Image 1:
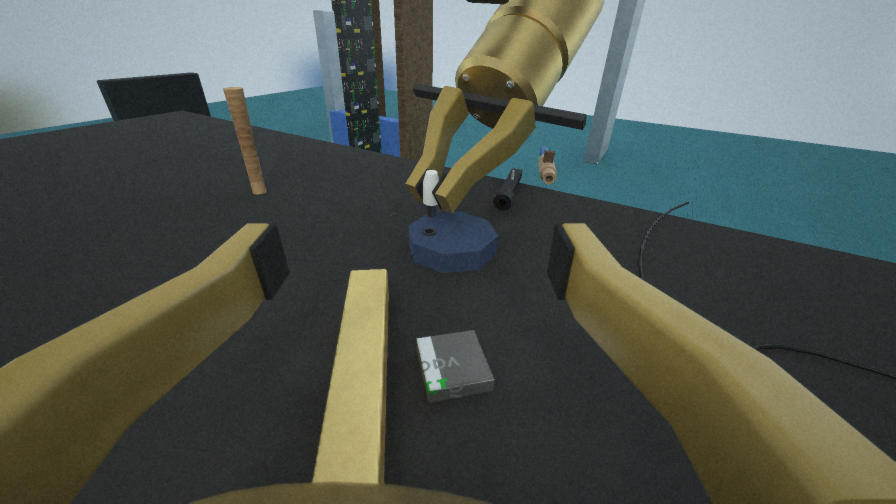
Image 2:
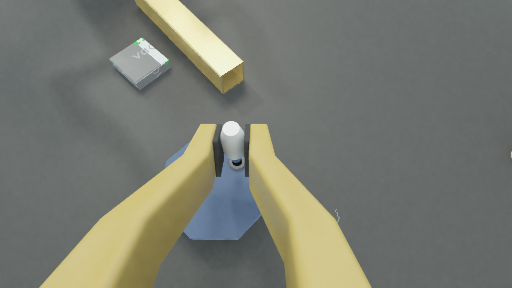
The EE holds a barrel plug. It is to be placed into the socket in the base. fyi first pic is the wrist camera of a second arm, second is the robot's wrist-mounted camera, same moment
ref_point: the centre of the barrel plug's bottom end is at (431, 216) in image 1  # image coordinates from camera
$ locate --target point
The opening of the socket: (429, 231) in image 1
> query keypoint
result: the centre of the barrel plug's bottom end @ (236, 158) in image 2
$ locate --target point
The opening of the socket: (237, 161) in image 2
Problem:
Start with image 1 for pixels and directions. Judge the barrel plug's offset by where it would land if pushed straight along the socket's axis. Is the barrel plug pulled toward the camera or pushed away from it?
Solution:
pushed
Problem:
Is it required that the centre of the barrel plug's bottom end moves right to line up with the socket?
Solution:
No
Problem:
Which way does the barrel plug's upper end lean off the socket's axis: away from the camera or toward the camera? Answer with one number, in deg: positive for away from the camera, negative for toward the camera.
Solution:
-3
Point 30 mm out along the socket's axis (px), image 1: (429, 189)
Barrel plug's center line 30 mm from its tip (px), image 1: (431, 174)
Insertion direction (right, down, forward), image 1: [-0.03, 0.85, 0.53]
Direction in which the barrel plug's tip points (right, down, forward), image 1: [-0.03, 0.82, 0.58]
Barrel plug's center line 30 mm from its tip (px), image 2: (231, 130)
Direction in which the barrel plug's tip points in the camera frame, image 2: [0.00, 0.45, 0.89]
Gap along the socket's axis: 10.3 mm
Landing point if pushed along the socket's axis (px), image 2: (237, 165)
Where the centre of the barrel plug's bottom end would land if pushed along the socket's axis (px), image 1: (431, 230)
